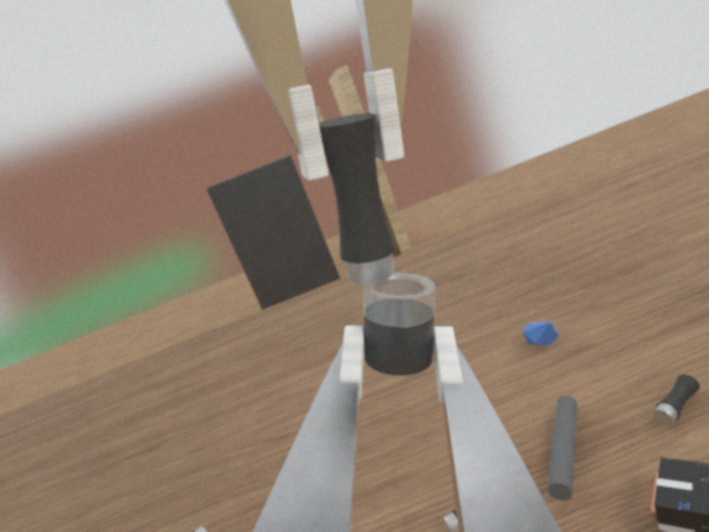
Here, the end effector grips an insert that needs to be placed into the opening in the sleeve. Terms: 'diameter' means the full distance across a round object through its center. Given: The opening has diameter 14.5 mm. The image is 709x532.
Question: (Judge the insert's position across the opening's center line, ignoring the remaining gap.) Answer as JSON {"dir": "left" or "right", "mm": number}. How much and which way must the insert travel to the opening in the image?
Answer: {"dir": "right", "mm": 8.2}
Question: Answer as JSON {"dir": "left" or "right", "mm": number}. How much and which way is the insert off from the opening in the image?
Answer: {"dir": "left", "mm": 8.2}
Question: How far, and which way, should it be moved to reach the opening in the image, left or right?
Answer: 8.2 mm right
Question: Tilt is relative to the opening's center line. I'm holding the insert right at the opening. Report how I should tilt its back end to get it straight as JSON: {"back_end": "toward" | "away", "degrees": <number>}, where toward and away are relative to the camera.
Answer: {"back_end": "away", "degrees": 5}
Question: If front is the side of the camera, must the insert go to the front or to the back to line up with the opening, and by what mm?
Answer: To the front, 5.7 mm.
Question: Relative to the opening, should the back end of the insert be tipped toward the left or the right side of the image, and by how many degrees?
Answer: Toward the right side, 9 degrees
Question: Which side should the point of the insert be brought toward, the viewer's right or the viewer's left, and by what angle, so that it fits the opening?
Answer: The viewer's left, 9°
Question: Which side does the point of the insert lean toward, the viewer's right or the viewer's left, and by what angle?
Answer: The viewer's right, 9°
